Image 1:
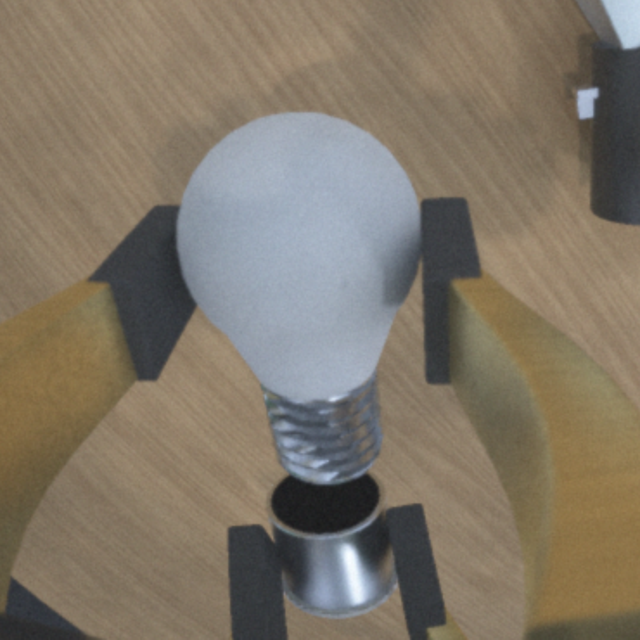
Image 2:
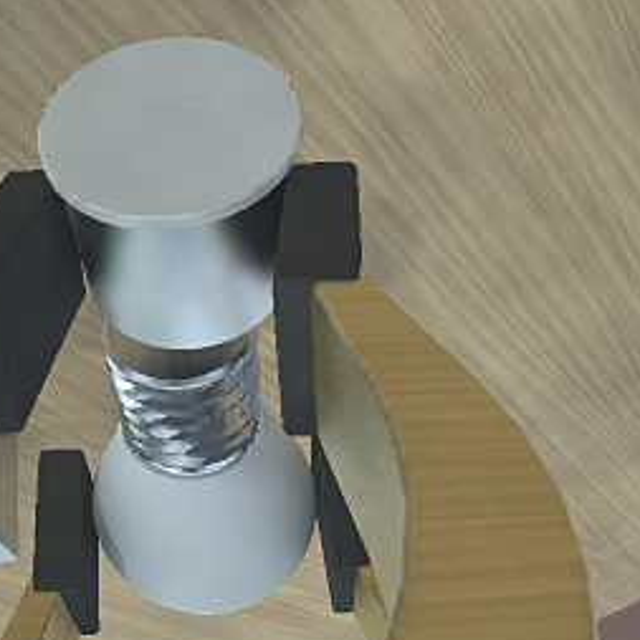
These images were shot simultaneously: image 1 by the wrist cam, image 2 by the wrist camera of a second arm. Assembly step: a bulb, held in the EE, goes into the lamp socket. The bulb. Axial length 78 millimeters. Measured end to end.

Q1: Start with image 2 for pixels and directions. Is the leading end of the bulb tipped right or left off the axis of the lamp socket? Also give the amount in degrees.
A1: 2° right
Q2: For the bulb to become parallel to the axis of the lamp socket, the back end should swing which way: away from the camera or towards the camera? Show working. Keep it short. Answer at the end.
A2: Leading end at (178, 323)
50 mm back along its center line: (202, 490)
If it were straight, that would be at (204, 459)
The difference has a component of 31.0 px towards the camera
At about 4.39 px/mm, that's 31.0 / 4.39 = 7.1 mm
Its back end leans asin(7.1 / 50) = 8° that way, so its leading end points away from the camera
Final answer: Away
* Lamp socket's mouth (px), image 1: (325, 496)
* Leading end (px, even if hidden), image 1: (329, 447)
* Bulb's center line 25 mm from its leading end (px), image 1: (316, 364)
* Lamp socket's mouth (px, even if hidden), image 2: (188, 264)
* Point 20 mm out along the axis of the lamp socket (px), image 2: (199, 339)
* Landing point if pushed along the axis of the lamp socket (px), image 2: (167, 264)
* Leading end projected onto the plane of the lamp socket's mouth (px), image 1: (337, 496)
